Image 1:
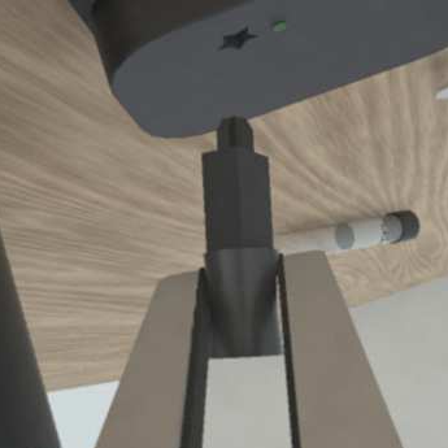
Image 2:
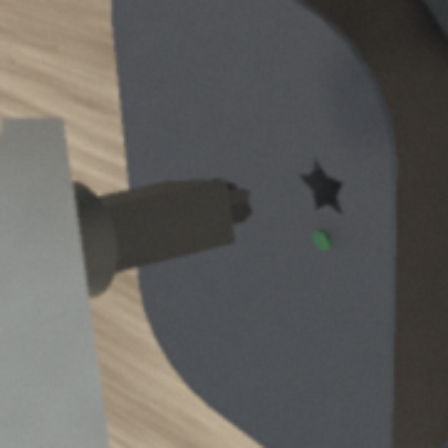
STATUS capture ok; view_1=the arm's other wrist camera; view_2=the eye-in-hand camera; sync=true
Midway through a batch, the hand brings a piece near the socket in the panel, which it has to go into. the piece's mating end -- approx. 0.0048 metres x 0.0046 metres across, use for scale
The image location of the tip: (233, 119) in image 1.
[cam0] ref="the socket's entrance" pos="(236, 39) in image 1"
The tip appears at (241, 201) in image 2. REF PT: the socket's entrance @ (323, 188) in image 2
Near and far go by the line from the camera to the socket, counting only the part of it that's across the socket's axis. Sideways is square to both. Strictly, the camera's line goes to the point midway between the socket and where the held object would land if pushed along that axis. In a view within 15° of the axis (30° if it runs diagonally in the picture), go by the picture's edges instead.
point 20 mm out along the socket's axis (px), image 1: (283, 181)
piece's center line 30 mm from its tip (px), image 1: (245, 348)
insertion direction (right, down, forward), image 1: [-0.30, -0.95, 0.10]
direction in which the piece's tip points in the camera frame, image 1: [-0.05, -1.00, 0.04]
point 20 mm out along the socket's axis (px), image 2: (158, 284)
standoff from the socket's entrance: 0.0101 m
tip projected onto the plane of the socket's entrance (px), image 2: (322, 155)
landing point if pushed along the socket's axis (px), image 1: (211, 49)
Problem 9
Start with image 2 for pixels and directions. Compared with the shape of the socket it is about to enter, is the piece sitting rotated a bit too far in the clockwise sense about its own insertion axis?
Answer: No
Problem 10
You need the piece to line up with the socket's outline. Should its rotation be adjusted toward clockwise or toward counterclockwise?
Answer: It should be adjusted toward clockwise.
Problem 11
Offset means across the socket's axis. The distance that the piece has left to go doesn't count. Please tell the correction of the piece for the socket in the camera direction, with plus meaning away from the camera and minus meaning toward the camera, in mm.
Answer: +2.5 mm
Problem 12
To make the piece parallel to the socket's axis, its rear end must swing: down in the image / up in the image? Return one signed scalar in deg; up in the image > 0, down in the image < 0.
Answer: -12.3
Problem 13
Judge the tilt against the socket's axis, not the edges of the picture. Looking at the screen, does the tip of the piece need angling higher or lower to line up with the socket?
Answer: Higher
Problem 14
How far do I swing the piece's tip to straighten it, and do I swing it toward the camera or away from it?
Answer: 8.7°, toward the camera
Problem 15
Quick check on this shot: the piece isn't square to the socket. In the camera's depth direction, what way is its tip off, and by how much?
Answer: Away from the camera, 8.7°
